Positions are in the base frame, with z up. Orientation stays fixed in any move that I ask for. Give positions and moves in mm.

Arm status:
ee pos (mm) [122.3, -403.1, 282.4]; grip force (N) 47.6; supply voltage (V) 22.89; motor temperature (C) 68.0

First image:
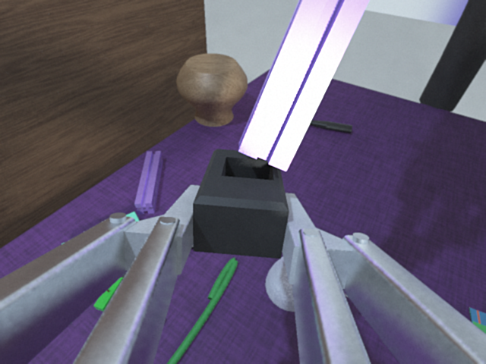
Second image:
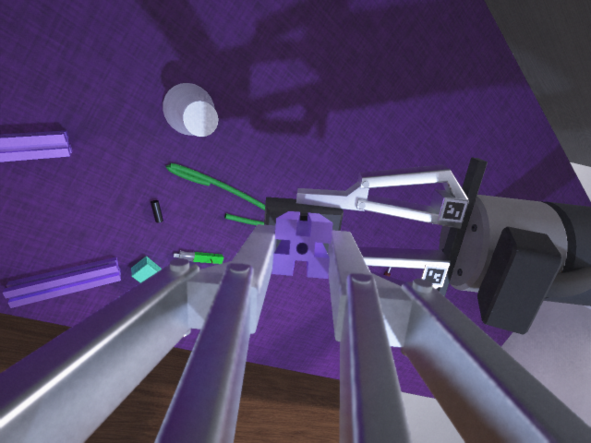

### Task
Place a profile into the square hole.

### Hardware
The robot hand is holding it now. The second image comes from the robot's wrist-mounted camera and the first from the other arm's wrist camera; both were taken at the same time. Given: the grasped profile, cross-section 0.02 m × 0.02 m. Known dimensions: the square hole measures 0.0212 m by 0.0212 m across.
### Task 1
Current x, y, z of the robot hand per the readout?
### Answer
[122.3, -403.1, 282.4]
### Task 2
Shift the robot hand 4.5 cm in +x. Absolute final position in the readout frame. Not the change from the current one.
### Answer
[167.3, -403.1, 282.4]
